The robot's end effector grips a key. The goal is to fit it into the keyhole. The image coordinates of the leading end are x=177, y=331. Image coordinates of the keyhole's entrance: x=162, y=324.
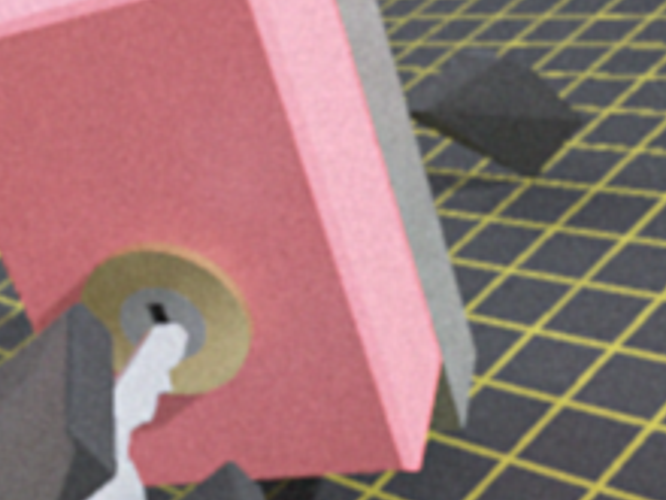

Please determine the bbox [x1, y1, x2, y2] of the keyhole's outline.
[145, 302, 179, 347]
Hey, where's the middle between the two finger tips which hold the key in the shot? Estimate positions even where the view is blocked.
x=96, y=461
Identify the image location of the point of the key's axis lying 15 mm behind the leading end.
x=128, y=411
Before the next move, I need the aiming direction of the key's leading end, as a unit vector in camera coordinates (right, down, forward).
[0.44, -0.62, 0.65]
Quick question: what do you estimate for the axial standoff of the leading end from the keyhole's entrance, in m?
0.0114 m
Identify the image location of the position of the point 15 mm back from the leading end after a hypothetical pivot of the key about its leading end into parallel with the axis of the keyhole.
x=143, y=404
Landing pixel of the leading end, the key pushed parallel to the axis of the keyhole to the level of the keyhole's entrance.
x=201, y=282
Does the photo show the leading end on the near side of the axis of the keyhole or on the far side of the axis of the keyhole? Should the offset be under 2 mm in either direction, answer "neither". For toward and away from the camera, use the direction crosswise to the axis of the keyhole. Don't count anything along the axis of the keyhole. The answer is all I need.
Near side
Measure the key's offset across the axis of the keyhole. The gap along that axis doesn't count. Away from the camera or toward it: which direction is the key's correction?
Away from the camera.
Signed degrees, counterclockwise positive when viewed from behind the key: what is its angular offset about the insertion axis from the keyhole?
+23
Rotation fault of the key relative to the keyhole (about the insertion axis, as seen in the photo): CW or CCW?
CCW
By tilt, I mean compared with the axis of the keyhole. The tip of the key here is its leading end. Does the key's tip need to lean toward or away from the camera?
It needs to lean away from the camera.
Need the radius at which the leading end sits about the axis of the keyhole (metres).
0.0100 m
